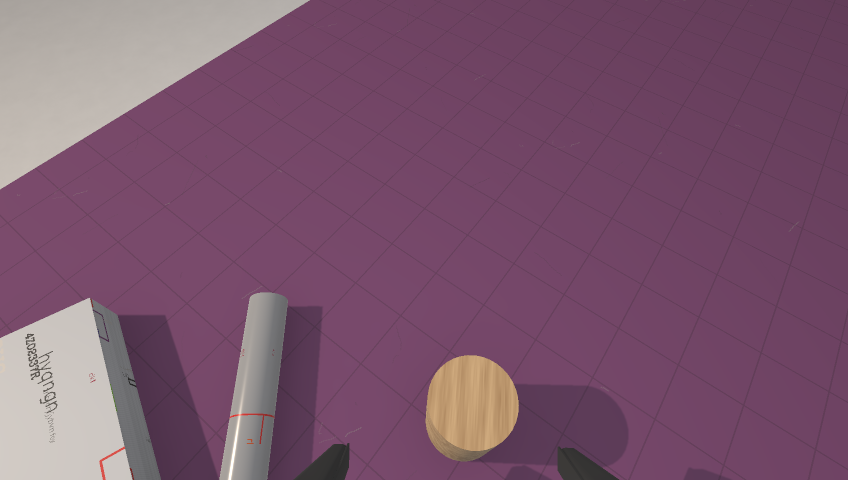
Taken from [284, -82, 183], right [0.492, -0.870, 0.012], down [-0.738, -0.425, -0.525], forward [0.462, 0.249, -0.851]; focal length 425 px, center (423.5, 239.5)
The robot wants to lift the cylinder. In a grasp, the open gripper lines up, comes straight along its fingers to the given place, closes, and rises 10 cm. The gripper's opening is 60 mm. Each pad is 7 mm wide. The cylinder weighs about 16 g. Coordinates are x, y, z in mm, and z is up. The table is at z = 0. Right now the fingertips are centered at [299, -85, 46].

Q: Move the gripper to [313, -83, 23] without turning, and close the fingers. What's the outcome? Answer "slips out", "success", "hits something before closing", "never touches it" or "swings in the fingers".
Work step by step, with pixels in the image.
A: Open fingertips: [375, 419] and [546, 421]
Their height above the table: 23 mm
Way in: clear.
The fingers overlap it by 19 mm from their tips.
Width at the pads: 28 mm
Once gripped, the pads press on it head-on.
Weight: about 16 g
Center of mass: [467, 411]
The pads can hold that.
Answer: success
